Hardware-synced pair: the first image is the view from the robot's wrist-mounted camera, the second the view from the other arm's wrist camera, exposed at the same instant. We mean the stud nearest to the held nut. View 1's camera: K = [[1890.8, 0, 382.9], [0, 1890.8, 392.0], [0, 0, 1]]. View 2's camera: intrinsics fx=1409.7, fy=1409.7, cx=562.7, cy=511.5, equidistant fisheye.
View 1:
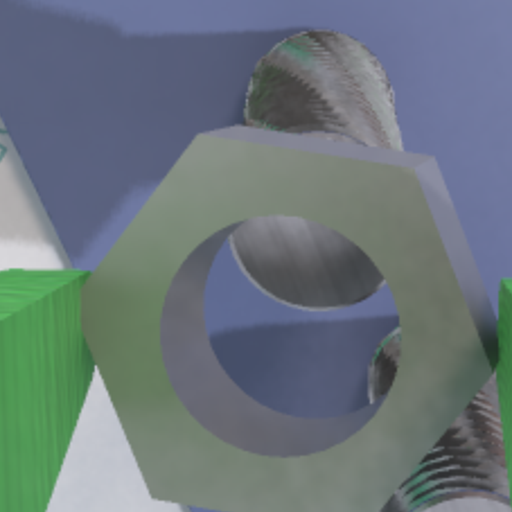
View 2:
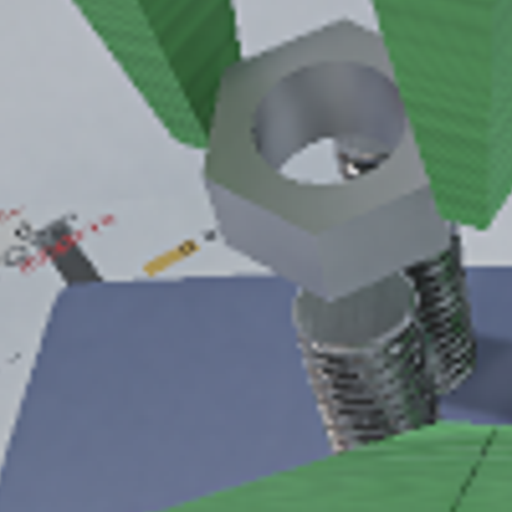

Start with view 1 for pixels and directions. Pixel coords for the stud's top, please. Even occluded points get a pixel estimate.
[319, 224]

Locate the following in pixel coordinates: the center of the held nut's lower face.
[312, 309]

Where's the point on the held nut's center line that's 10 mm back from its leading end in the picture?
[288, 329]

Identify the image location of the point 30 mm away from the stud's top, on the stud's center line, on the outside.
[317, 340]

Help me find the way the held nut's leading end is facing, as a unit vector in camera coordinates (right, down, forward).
[0.13, -0.18, 0.97]

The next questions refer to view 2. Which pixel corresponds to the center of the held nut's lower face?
[343, 193]

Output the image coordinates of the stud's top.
[353, 301]

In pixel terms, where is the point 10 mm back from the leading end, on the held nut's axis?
[333, 140]

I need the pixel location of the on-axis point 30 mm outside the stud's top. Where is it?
[307, 111]

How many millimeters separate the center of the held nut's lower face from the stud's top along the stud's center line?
16.1 mm

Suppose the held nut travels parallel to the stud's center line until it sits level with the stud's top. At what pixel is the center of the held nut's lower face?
[365, 289]

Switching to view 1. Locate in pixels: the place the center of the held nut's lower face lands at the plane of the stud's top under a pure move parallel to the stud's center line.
[313, 251]

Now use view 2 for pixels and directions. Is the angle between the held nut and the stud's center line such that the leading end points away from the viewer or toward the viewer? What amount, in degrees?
away, 13.1°

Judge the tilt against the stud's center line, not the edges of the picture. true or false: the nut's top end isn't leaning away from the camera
true

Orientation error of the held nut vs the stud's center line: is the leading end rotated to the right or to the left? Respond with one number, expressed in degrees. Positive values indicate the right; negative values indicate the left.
-1.1

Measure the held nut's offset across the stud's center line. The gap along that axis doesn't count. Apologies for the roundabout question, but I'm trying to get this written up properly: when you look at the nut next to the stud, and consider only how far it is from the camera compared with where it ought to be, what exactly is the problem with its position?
It's too far from the camera

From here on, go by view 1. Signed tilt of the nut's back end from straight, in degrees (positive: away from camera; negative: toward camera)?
-9.4°
